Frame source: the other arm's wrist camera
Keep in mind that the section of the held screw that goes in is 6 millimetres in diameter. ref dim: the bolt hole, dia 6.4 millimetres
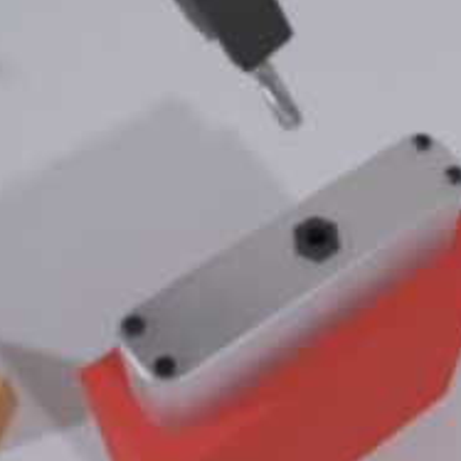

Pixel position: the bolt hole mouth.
(316, 236)
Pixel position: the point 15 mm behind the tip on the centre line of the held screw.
(268, 83)
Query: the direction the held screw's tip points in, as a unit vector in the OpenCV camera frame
[0.30, 0.53, 0.79]
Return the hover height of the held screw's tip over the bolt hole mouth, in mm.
40 mm
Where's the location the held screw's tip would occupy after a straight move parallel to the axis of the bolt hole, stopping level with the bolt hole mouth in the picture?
(289, 209)
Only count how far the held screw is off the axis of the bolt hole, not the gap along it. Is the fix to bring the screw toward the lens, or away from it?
Toward the lens, 8 mm.
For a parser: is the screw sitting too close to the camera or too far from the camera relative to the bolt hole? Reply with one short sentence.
It is too far from the camera.
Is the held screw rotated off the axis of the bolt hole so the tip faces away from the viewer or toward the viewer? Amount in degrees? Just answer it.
Toward, 2°
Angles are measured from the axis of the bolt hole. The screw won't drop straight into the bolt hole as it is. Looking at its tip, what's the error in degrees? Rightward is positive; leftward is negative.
+22°
